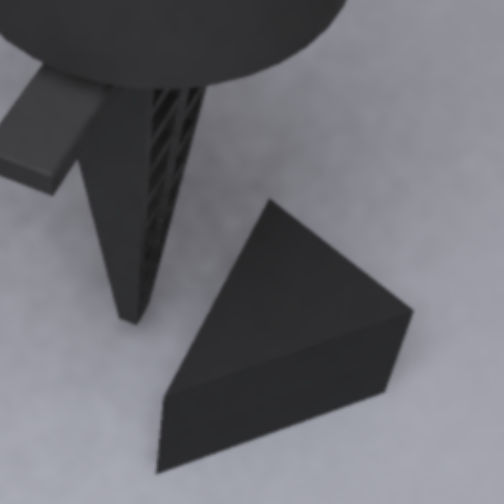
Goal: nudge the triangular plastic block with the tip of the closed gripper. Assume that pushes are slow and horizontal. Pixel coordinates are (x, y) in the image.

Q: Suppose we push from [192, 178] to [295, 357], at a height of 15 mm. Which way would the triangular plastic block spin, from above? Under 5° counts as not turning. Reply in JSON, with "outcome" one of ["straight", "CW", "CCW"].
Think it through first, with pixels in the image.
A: In the image, it goes mostly down.
The center of mass is at [274, 341]. Projected to the push's height, it's at [273, 348].
The push's line passes right of the center of mass.
Pushing down, right of the center of mass, turns it clockwise.
Answer: {"outcome": "CW"}
